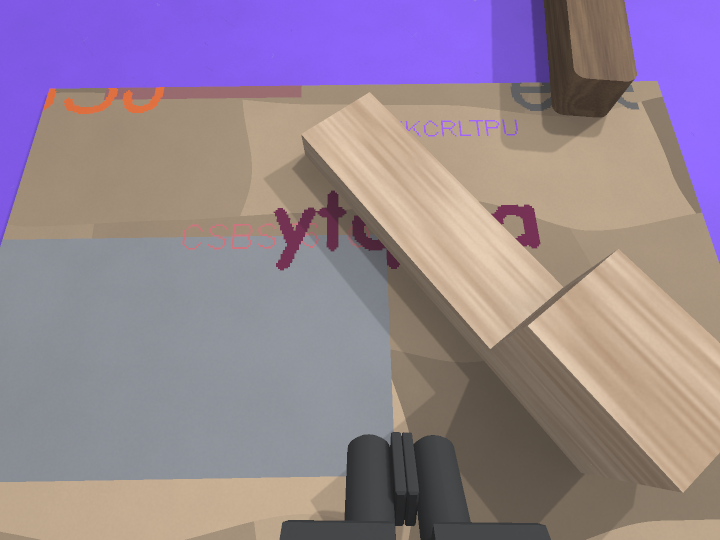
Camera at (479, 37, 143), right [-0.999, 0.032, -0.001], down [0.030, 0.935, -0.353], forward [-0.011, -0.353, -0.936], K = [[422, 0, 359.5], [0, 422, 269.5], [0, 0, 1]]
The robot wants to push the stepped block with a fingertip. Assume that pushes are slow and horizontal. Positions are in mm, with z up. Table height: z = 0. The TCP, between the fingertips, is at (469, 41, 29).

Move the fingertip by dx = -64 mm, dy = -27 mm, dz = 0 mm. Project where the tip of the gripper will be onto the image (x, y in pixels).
(625, 331)

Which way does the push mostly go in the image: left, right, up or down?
right

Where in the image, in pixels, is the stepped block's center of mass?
(516, 298)

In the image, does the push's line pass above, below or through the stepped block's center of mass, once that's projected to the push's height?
Below it

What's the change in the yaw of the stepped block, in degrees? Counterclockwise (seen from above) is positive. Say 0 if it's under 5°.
27

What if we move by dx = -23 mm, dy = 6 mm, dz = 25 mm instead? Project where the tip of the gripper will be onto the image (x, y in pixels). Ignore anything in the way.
(532, 480)

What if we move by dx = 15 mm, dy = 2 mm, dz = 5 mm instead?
(341, 460)
